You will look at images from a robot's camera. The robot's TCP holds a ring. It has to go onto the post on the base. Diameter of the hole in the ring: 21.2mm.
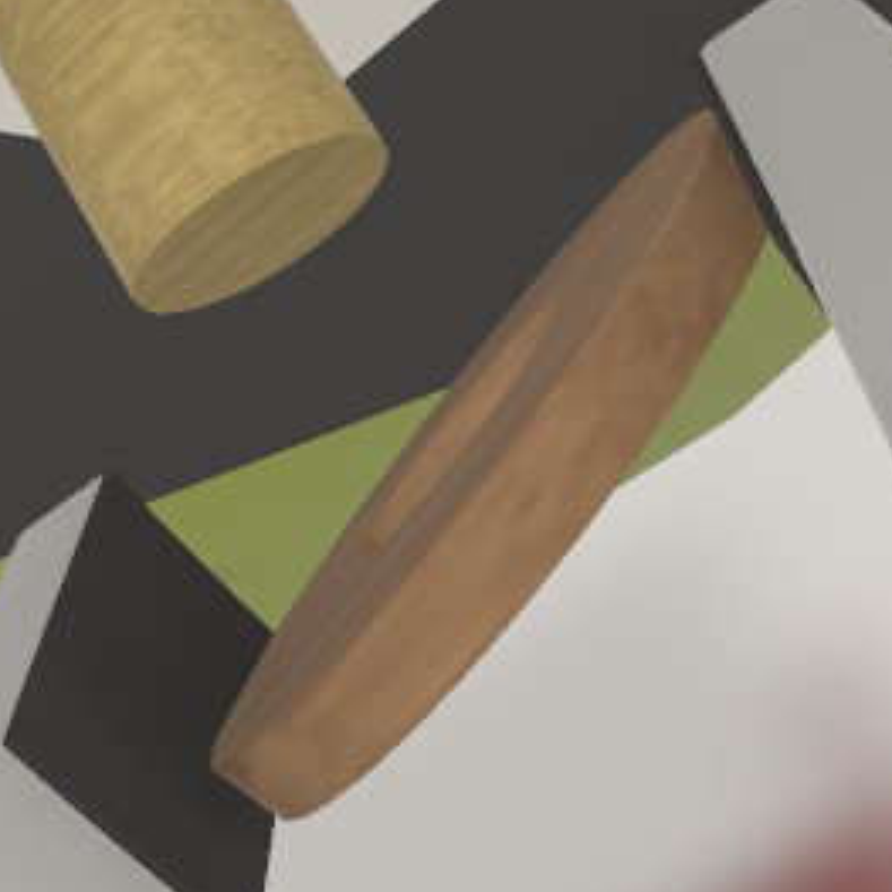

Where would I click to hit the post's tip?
(262, 227)
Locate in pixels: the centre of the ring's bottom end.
(454, 432)
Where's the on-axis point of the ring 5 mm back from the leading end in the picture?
(515, 478)
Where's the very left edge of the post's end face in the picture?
(139, 306)
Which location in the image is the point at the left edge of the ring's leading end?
(211, 749)
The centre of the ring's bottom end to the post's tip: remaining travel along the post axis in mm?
19 mm
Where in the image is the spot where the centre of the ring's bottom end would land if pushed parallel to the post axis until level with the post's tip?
(301, 195)
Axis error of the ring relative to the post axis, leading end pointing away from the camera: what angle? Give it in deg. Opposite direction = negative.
-15.3
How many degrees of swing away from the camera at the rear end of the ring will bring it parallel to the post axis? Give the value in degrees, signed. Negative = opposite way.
-15.3
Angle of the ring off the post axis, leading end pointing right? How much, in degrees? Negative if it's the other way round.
-20.1
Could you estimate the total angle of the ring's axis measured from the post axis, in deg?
25.0
